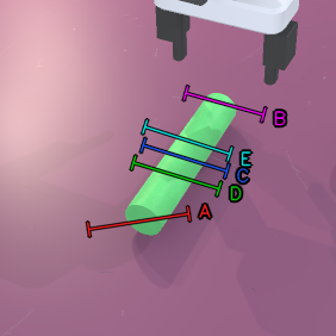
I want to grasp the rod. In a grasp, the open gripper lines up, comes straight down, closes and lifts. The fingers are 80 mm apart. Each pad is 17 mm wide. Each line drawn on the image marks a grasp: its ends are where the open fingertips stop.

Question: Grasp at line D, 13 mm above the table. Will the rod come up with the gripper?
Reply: Yes.
